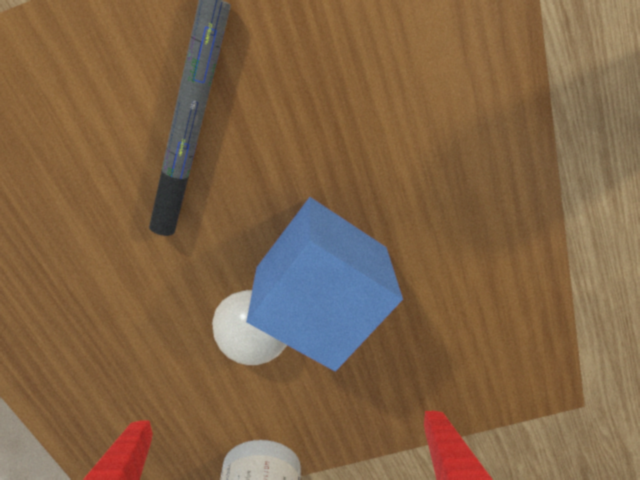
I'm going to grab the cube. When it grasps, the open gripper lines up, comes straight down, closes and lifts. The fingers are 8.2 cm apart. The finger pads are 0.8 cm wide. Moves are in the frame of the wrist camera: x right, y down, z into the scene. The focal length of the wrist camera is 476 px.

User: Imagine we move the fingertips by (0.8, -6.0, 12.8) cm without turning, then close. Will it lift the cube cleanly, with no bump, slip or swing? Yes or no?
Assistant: No

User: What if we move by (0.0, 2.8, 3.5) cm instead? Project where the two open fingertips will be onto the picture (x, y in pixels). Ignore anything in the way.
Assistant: (184, 466) and (403, 459)

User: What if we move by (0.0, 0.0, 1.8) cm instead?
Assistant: (170, 406) and (412, 398)

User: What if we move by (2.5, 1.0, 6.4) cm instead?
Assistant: (261, 392) and (450, 386)
